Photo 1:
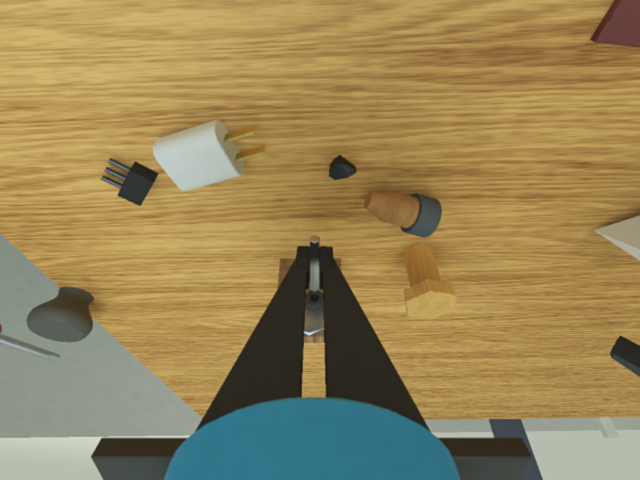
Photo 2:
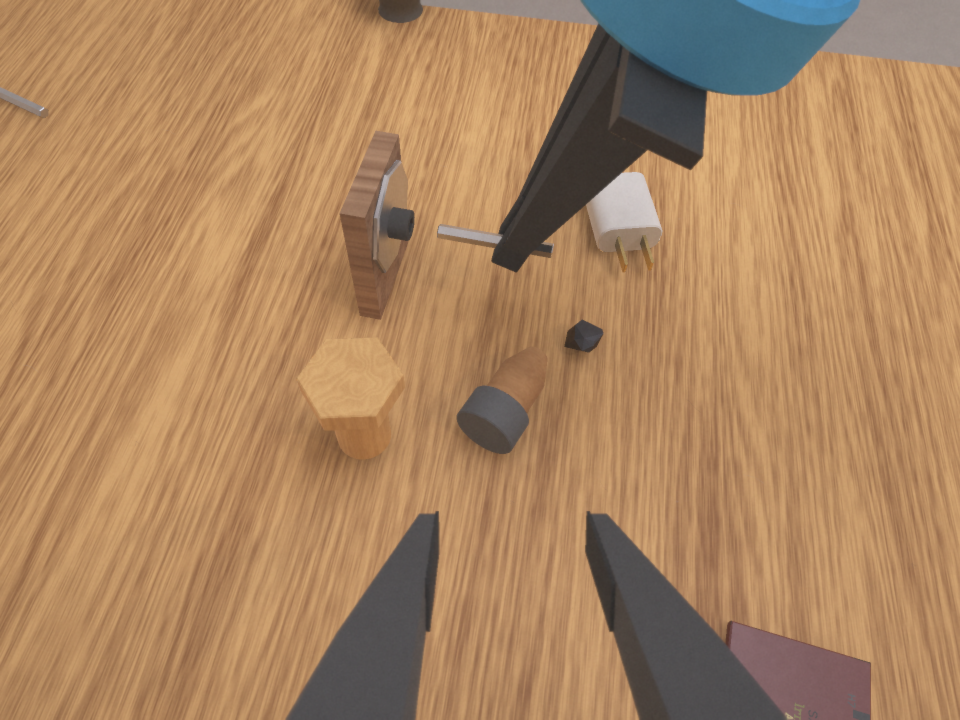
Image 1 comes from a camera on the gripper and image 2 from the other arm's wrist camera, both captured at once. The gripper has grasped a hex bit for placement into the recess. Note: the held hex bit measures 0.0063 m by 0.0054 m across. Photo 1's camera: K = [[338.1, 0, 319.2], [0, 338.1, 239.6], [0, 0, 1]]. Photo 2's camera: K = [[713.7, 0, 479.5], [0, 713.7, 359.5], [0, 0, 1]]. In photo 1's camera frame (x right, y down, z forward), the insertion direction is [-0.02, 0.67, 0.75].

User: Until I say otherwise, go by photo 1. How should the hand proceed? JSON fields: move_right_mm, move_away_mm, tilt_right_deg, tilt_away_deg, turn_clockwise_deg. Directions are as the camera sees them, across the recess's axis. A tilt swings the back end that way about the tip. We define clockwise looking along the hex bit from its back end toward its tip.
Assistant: {"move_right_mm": 0.0, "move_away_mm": 0.0, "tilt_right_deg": 0, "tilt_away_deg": 0, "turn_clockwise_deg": 0}
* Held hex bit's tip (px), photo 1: (314, 287)
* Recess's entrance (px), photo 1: (314, 297)
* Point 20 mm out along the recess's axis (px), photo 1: (314, 280)
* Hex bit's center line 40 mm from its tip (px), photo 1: (314, 249)
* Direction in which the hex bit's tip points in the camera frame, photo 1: [-0.02, 0.67, 0.75]
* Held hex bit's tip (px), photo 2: (438, 230)
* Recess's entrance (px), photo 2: (410, 225)
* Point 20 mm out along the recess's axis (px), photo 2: (456, 234)
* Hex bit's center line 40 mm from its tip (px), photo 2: (531, 247)
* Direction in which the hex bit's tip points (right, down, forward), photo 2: [-0.98, -0.19, 0.09]
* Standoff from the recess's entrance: 12.0 mm
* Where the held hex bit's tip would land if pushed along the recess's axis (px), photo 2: (410, 225)
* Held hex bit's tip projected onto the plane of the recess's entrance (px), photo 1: (314, 297)
